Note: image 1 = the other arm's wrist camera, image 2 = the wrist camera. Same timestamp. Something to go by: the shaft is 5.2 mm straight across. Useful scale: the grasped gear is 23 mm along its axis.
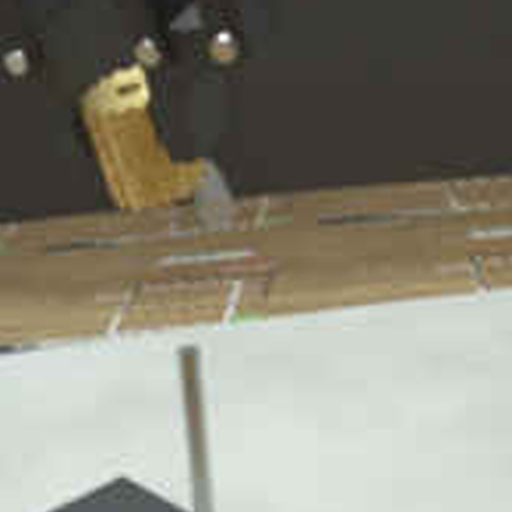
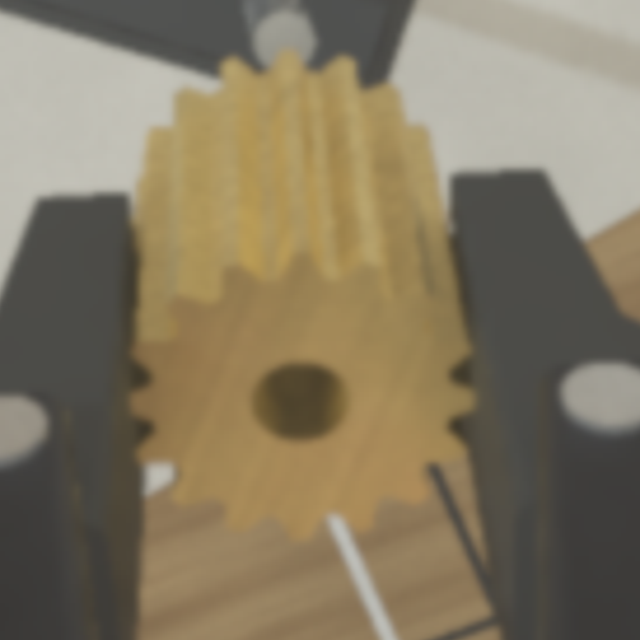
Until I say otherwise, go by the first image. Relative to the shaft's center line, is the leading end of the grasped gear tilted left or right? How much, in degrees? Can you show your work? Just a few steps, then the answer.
Leading end at (159, 183)
20 mm back along its center line: (132, 100)
If it were straight, that would be at (151, 89)
The difference has a component of 19.3 px left
At about 5.04 px/mm, that's 19.3 / 5.04 = 3.8 mm
Its tail end leans asin(3.8 / 20) = 11° that way, so its leading end points right
So: Right, 11°
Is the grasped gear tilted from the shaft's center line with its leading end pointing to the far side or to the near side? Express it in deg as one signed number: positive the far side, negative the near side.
14
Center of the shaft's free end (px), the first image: (188, 349)
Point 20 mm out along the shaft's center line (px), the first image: (180, 264)
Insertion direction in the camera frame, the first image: [0.05, 0.88, 0.47]
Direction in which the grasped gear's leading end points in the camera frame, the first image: [0.22, 0.71, 0.67]
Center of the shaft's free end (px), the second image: (284, 42)
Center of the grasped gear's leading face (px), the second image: (287, 181)
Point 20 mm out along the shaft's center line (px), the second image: (301, 94)
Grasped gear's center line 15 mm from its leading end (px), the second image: (295, 318)
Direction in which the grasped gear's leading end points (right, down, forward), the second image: [0.00, -0.41, 0.91]
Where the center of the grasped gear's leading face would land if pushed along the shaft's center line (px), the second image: (258, 62)
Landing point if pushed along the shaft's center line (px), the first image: (175, 351)
